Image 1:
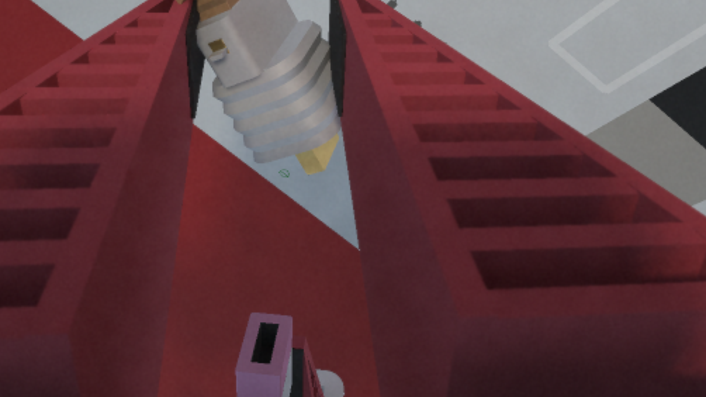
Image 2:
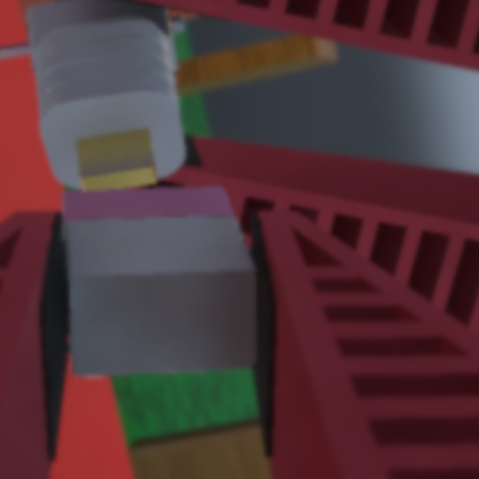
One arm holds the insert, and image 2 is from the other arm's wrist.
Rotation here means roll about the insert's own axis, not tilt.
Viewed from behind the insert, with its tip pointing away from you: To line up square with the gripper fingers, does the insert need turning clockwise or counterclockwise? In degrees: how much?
Counterclockwise, 23 degrees
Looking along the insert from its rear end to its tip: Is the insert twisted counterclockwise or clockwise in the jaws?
Clockwise
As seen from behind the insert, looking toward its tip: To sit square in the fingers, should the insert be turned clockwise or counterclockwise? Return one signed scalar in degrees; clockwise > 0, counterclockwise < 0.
-23
